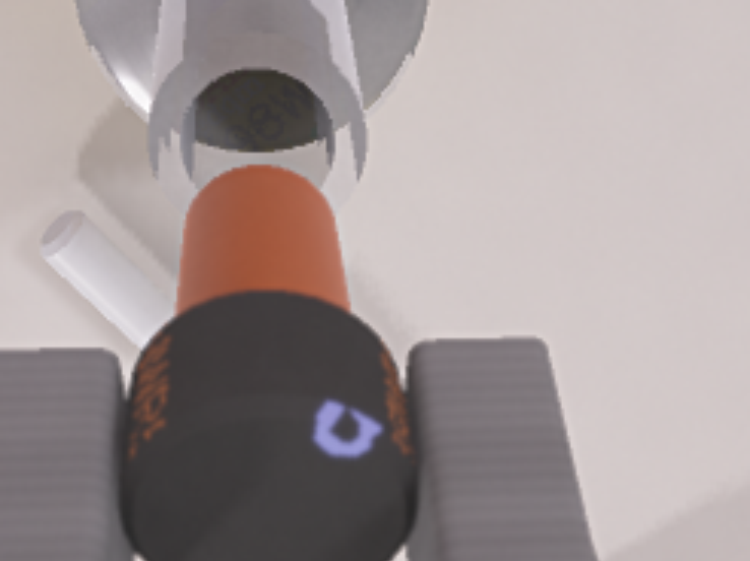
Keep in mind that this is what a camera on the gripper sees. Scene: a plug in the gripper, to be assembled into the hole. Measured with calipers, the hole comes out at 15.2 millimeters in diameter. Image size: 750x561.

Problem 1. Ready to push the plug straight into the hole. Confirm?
Yes. It's lined up and straight, so guide it straight in.

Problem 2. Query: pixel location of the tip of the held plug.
[260, 237]

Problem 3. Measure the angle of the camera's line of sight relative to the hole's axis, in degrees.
27°

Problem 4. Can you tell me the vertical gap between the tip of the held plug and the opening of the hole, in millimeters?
17.2 mm

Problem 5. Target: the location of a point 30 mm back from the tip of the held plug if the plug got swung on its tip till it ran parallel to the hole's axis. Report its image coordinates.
[268, 474]

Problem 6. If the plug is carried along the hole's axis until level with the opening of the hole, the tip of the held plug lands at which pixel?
[257, 142]

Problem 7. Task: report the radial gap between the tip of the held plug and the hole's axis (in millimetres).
0.5 mm
